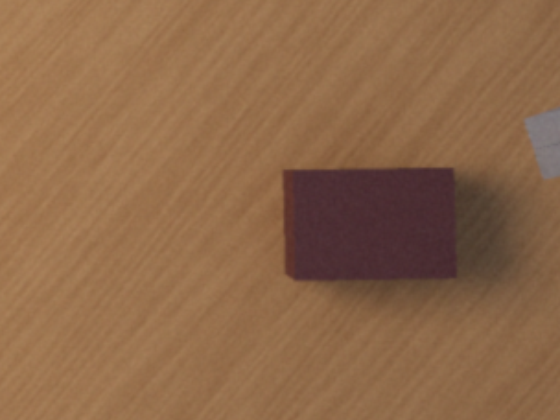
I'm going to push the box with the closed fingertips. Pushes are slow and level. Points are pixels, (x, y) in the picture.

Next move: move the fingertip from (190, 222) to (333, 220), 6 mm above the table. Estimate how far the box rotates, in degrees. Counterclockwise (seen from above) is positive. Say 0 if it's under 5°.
0

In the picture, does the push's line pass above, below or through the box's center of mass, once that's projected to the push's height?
Through it

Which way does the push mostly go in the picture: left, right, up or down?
right
